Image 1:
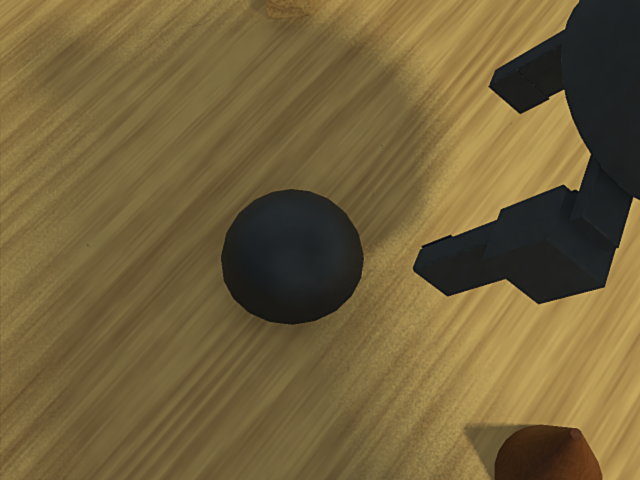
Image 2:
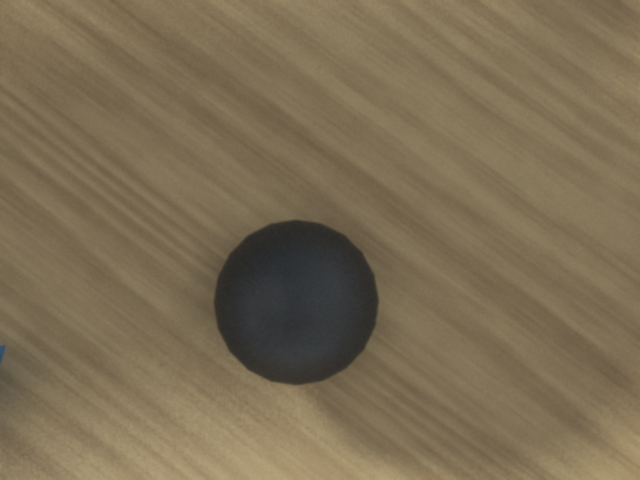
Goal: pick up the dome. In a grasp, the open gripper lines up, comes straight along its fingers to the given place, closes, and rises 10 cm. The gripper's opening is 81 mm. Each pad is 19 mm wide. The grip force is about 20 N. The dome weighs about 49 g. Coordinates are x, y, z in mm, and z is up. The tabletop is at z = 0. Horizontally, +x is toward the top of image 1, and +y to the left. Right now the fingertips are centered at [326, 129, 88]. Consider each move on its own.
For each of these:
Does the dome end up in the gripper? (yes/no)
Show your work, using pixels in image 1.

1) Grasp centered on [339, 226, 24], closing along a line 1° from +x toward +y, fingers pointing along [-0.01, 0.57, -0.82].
Open fingertips: [243, 164] and [238, 316]
Their height above the table: 24 mm
Way in: clear.
The fingers overlap it by 19 mm from their tips.
They meet a corner or a slope.
That's too steep for friction to hold.
Answer: no

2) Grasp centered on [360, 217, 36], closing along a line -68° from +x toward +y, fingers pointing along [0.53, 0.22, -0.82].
Open fingertips: [176, 211] and [342, 154]
Their height above the table: 36 mm
Way in: clear.
Between the pads: nothing. They close 1 mm to the side of it.
Answer: no

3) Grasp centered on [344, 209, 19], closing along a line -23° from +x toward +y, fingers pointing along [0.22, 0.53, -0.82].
Open fingertips: [242, 303] and [313, 166]
Their height above the table: 19 mm
Way in: clear.
The fingers overlap it by 22 mm from their tips.
Width at the pads: 61 mm
Once gripped, the pads press on it about 20° from head-on.
Weight: about 49 g
Center of mass: [291, 246]
The pads can hold that.
Answer: yes

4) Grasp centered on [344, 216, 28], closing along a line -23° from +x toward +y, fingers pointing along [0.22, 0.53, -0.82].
Open fingertips: [224, 294] and [298, 154]
Their height above the table: 28 mm
Way in: clear.
The fingers overlap it by 14 mm from their tips.
They meet a corner or a slope.
That's too steep for friction to hold.
Answer: no

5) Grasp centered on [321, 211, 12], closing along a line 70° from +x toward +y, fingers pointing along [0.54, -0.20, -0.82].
Open fingertips: [194, 257] and [358, 310]
Their height above the table: 12 mm
Way in: clear.
The fingers overlap it by 13 mm from their tips.
They meet a corner or a slope.
That's too steep for friction to hold.
Answer: no
